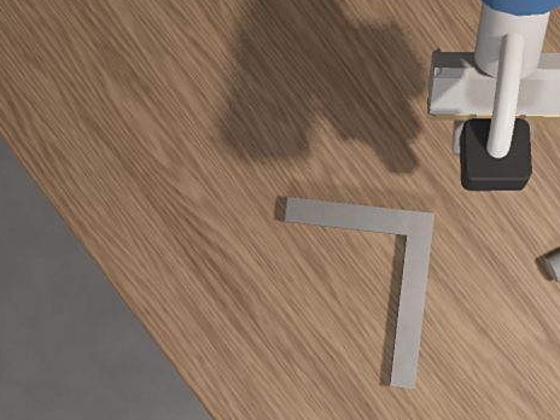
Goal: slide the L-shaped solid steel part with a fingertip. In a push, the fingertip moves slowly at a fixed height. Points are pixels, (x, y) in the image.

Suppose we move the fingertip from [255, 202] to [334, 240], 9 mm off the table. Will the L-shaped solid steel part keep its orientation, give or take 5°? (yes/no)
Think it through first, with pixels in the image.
In the image, it goes mostly right.
The center of mass is at [385, 265].
The push's line passes through the center of mass.
Pushing right, through the center of mass, slides it with almost no turn.
Answer: yes
